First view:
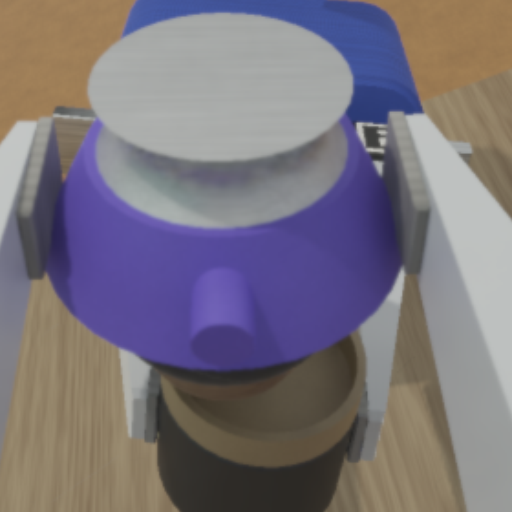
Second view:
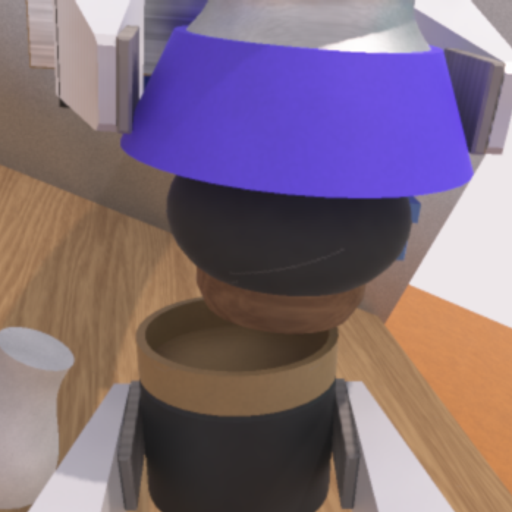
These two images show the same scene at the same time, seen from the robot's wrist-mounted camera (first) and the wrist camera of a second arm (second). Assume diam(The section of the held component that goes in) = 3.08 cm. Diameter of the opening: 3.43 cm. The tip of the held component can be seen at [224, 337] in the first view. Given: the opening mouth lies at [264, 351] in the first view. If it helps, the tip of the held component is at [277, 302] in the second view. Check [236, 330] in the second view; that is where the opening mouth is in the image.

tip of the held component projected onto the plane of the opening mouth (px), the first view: [222, 354]
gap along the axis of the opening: 4.8 mm

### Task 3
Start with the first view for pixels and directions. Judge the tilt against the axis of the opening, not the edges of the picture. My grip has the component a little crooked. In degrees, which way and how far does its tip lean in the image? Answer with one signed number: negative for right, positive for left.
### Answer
-5°
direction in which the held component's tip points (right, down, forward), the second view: [-0.07, 0.87, 0.50]

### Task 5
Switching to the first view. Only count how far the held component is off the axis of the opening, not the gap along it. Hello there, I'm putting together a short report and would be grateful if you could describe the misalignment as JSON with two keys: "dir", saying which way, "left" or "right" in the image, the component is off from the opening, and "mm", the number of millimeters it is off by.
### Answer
{"dir": "left", "mm": 7.5}
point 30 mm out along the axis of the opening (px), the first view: [283, 234]

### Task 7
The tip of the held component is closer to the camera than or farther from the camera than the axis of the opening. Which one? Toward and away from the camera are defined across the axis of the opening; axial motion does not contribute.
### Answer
closer

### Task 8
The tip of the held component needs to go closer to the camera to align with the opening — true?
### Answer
no
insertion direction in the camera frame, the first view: [-0.06, 0.79, 0.61]
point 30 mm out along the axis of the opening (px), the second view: [234, 165]
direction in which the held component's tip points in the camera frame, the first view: [0.03, 0.80, 0.60]
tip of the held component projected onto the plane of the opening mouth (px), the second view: [277, 325]

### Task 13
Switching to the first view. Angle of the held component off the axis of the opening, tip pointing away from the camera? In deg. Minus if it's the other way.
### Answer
-1

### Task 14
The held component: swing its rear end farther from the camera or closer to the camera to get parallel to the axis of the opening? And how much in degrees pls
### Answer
1° closer

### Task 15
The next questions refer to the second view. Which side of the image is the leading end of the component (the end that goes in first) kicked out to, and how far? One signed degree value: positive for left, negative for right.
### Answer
5°
